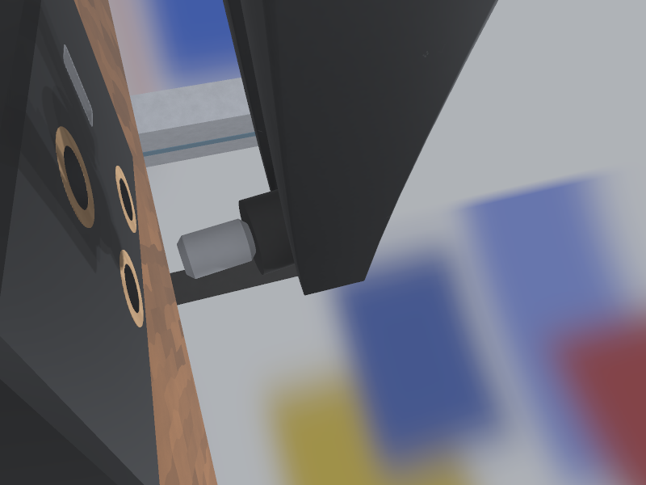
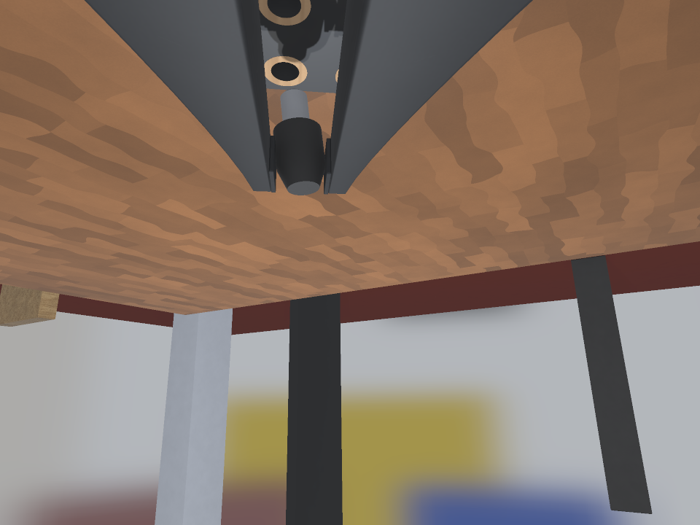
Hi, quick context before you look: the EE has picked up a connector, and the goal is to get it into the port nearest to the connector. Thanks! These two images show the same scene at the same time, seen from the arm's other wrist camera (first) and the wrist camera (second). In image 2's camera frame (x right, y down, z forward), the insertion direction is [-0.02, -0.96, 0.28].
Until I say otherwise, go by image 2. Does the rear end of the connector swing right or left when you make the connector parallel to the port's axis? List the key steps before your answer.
Tip at (293, 94)
30 mm back along its center line: (302, 176)
If it were straight, that would be at (291, 176)
The difference has a component of 10.6 px right
At about 3.21 px/mm, that's 10.6 / 3.21 = 3.3 mm
Its rear end leans asin(3.3 / 30) = 6° that way, so its tip points left
=> Left
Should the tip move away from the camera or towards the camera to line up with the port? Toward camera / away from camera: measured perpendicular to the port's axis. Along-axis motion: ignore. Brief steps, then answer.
Image 2: tip at (293, 94), port at (285, 71)
Image 1: tip at (181, 259), port at (131, 288)
Let g be the gap along the axis, d the offset away from image 2's camera, and s the offset to the right in image 2
s ≈ 2.9 mm
In image 2 it looks 6.7 mm out along the axis: 0.78 g + 0.63 d - 0.01 s = 6.7
In image 1 it looks 9.9 mm out along the axis: 0.98 g + 0.14 d + 0.12 s = 9.9
Solving: g = 10.0 mm, d = -1.7 mm
=> Away
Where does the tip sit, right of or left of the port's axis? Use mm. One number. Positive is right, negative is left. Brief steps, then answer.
Tip at (293, 94), port at (285, 71)
Gap along the axis ≈ 9.9 mm
Pushed straight in, it lands at (293, 69)
Its miss has a component of 8.6 px right
Scale that way ≈ 2.98 px/mm
Offset = 8.6 / 2.98 = 2.9 mm
=> 2.9
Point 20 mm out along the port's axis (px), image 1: (236, 264)
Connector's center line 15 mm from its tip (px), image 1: (255, 236)
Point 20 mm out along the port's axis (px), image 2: (283, 123)
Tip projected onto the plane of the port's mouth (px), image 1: (128, 271)
